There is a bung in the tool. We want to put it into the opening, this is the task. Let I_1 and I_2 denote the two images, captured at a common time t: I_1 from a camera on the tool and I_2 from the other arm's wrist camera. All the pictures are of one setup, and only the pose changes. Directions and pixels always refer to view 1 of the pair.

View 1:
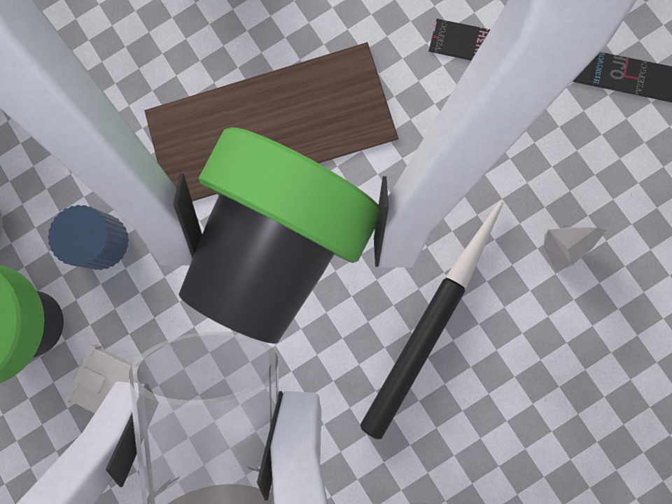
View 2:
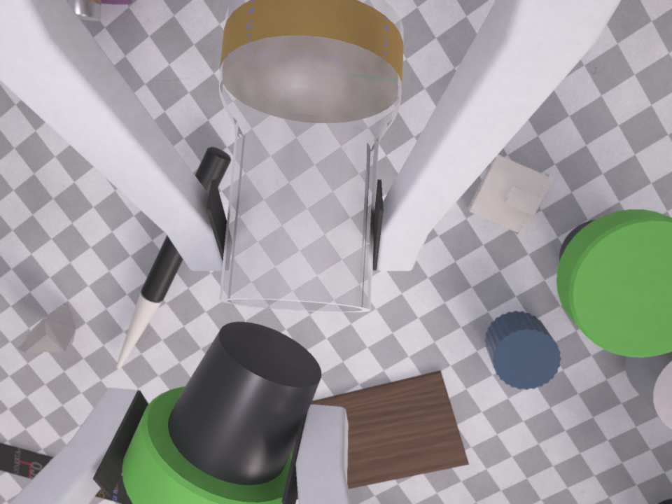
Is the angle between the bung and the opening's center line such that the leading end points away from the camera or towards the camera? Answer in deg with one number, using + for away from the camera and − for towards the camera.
-12
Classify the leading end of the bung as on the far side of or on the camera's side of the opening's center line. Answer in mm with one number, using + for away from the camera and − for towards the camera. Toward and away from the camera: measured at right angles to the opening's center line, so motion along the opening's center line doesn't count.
+1.6
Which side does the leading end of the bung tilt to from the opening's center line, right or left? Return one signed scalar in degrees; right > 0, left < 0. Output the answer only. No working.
-30
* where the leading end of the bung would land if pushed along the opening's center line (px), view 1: (231, 358)

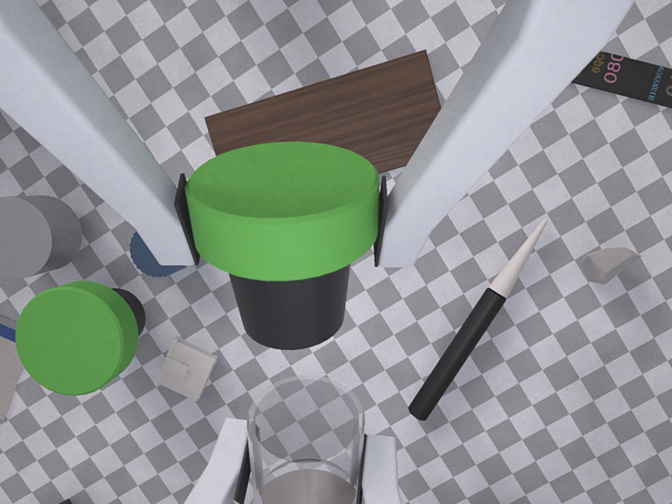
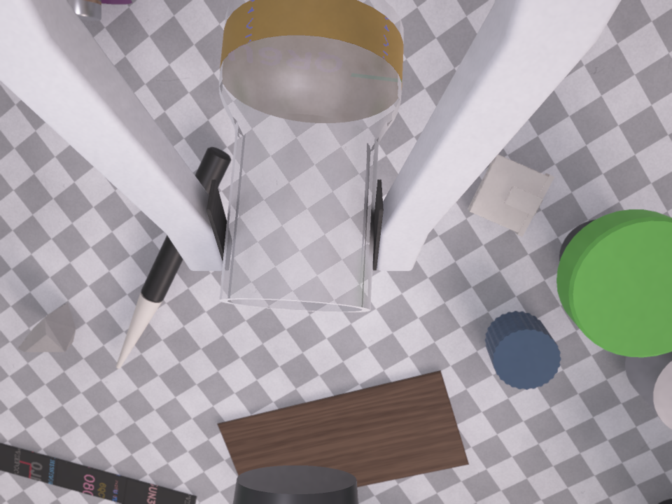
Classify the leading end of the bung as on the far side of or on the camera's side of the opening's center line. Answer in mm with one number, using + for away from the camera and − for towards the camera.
+1.0
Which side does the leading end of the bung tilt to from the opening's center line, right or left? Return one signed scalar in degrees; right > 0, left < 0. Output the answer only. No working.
+2
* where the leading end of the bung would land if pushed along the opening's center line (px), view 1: (296, 415)

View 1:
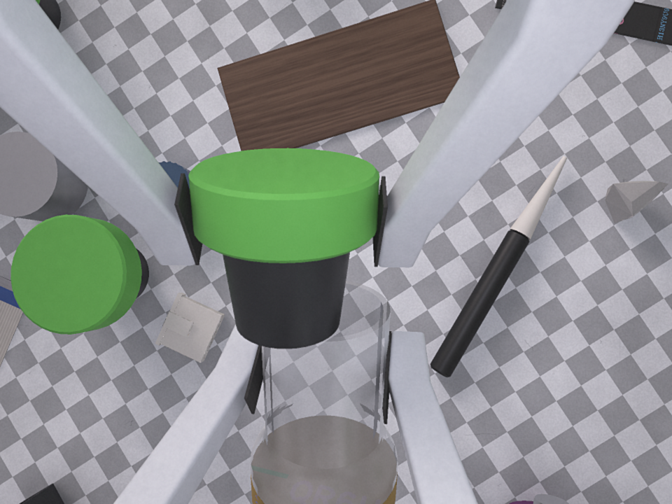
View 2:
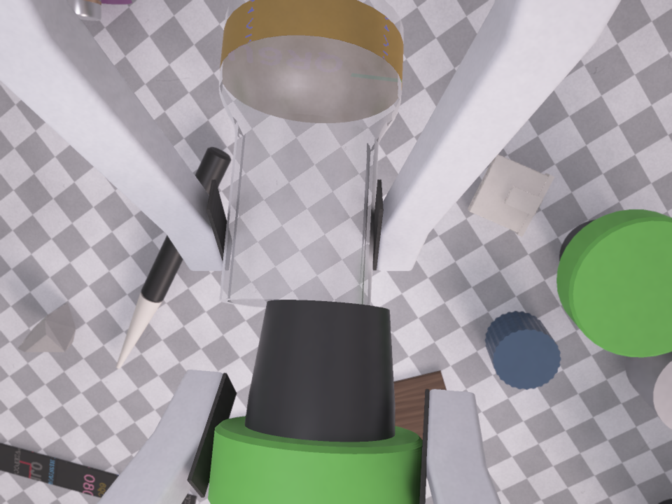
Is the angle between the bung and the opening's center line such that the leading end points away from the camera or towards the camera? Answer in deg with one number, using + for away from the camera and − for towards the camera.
+1
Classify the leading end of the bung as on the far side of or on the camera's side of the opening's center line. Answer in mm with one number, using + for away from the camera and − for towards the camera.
-7.9
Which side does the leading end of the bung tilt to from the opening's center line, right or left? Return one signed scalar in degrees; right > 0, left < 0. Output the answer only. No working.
0
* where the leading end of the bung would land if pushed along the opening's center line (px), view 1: (288, 321)
